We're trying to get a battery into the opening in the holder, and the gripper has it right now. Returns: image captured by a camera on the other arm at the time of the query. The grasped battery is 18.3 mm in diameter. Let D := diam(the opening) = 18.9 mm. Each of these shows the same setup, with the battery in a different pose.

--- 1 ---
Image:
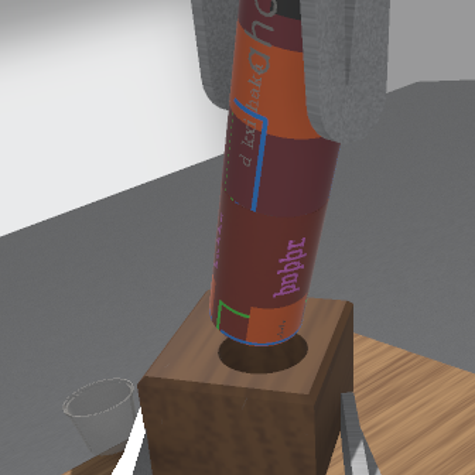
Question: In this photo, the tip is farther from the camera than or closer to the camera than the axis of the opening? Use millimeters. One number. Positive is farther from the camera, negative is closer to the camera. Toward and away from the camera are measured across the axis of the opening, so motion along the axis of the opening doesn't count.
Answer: -6.3
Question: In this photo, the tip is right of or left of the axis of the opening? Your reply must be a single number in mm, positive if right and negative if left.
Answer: -0.9
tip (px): [255, 313]
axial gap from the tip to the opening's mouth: 11.9 mm

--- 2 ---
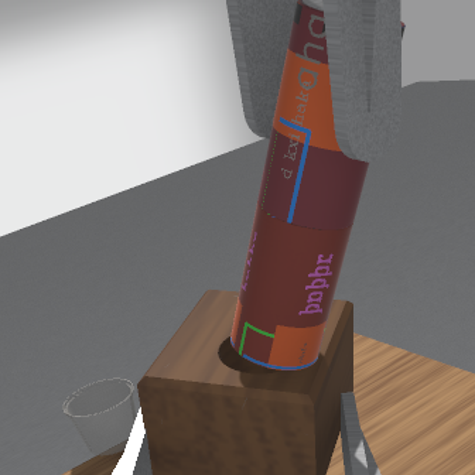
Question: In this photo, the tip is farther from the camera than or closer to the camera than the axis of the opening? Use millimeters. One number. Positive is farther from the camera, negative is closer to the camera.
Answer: -3.0
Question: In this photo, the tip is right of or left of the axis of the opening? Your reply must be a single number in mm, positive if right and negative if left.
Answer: 2.4
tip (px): [274, 347]
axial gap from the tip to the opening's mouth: 2.2 mm

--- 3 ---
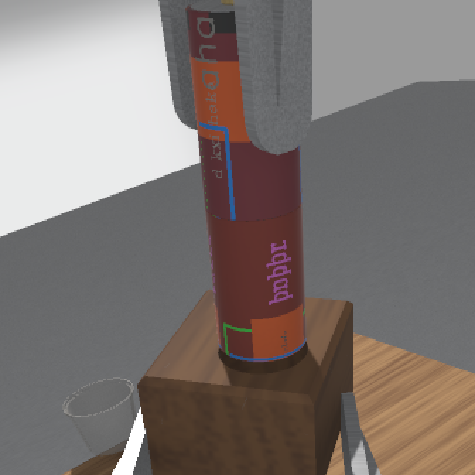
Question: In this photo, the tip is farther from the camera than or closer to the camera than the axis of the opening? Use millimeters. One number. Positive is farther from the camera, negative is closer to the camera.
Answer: 0.0
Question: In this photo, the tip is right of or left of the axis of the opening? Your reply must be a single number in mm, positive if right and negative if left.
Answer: 0.0
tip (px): [262, 340]
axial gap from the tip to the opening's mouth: 2.2 mm

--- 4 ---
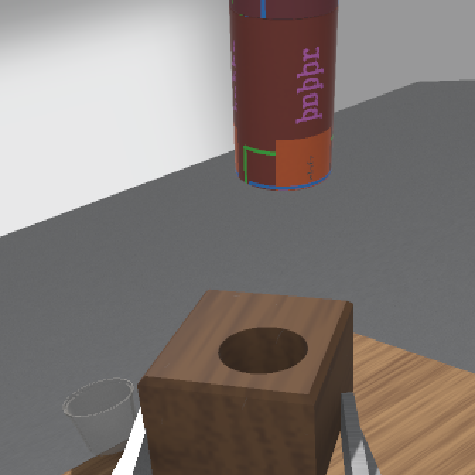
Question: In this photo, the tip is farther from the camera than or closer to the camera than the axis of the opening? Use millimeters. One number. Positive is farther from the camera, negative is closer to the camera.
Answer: 4.8
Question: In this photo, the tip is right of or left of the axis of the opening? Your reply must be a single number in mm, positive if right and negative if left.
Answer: 6.0
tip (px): [283, 170]
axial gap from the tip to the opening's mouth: 36.5 mm

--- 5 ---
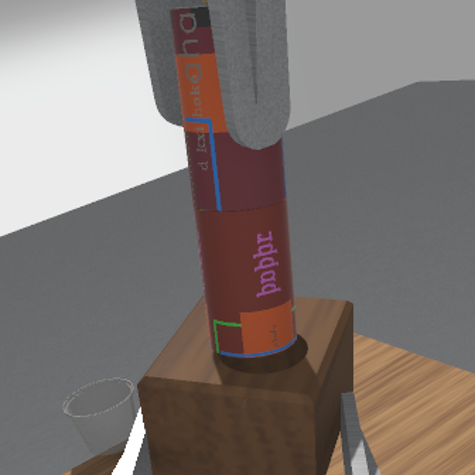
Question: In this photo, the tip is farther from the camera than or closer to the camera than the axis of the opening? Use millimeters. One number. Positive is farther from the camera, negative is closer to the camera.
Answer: 1.1
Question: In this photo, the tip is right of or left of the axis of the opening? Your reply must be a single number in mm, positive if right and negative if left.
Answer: -1.8
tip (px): [253, 340]
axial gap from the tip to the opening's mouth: 1.6 mm

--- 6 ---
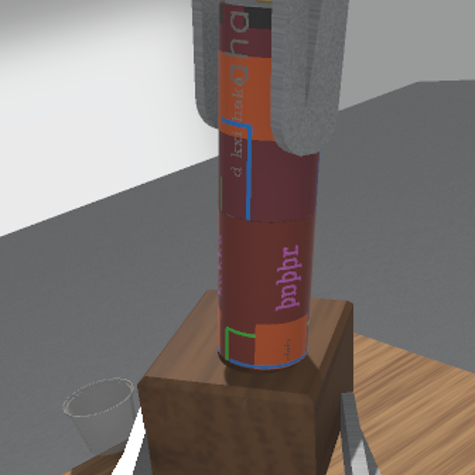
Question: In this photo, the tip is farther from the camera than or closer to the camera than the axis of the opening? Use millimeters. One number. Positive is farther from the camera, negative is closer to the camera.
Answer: -3.7
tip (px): [262, 348]
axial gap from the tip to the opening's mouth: 2.3 mm

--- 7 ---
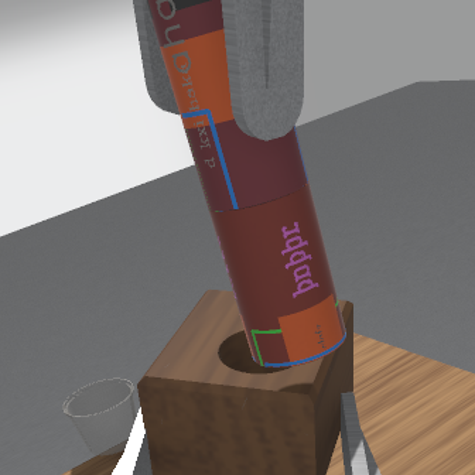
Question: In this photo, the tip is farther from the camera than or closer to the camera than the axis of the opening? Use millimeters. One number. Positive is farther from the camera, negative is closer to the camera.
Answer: -12.9
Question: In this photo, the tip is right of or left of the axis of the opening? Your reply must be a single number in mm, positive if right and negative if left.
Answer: 7.3
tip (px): [299, 346]
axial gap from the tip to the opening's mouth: 8.0 mm

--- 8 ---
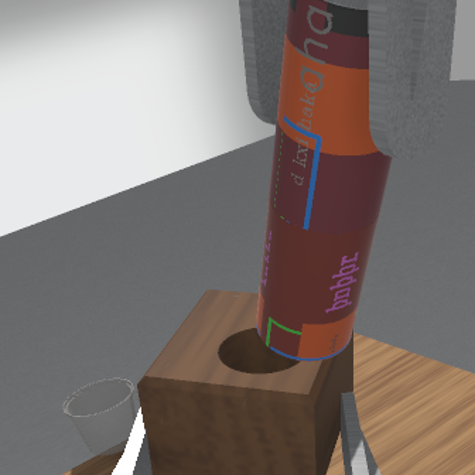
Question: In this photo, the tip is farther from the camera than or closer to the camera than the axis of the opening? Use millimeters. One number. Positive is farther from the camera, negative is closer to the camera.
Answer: -10.2
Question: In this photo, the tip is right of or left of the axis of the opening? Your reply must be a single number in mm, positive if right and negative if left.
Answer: 8.4
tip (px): [303, 327]
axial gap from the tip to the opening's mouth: 10.7 mm
